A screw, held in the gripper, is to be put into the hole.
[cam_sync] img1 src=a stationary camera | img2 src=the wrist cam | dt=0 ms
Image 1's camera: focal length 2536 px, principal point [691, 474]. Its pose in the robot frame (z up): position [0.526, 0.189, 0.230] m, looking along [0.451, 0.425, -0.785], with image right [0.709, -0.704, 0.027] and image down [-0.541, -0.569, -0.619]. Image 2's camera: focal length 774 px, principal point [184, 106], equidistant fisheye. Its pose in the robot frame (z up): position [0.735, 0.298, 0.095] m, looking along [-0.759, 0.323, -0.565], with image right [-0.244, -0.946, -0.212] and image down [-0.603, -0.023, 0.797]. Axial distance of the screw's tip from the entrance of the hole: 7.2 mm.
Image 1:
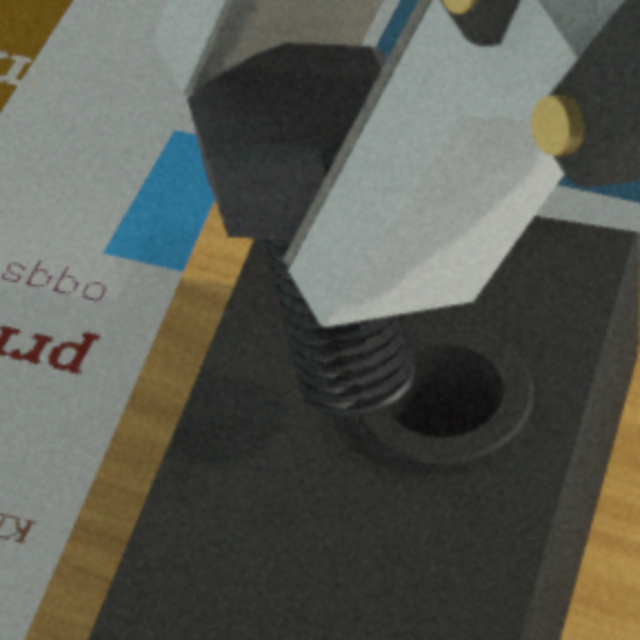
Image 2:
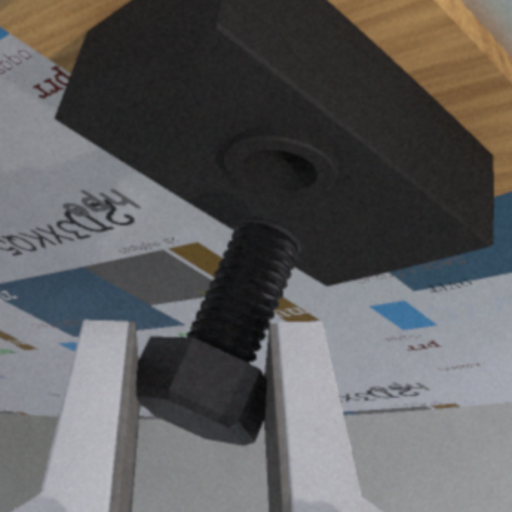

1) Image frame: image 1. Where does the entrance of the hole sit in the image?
[443, 390]

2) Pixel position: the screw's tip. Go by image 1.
[358, 381]

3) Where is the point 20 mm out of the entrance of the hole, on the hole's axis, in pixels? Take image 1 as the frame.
[433, 258]

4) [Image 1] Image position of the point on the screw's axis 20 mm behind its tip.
[323, 219]

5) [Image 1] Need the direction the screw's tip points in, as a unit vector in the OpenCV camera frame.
[0.08, 0.74, 0.67]

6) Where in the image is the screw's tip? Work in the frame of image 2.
[269, 235]

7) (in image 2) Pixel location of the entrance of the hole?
[279, 171]

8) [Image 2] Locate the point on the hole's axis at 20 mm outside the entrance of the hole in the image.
[259, 283]

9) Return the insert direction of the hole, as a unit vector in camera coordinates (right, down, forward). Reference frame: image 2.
[0.21, -0.80, 0.57]

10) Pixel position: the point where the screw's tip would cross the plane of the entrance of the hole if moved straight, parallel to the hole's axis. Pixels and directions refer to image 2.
[276, 199]

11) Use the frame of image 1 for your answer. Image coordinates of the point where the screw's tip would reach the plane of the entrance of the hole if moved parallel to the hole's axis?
[363, 427]

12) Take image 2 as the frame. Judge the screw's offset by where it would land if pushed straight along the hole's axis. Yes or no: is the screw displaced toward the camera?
No

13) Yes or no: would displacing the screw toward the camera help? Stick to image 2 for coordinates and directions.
Yes

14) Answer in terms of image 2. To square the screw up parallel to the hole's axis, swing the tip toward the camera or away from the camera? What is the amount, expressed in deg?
0°

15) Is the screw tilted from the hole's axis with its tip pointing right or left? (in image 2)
Right

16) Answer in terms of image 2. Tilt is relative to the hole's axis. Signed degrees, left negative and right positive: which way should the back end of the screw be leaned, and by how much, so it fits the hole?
+11°

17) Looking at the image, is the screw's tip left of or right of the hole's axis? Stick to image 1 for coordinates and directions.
Left

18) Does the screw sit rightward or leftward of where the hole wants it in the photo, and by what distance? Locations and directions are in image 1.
Leftward, 8.5 mm

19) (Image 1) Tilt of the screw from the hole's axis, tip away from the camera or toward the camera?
Toward

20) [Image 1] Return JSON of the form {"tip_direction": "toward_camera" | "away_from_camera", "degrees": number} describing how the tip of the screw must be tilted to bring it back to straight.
{"tip_direction": "away_from_camera", "degrees": 10}
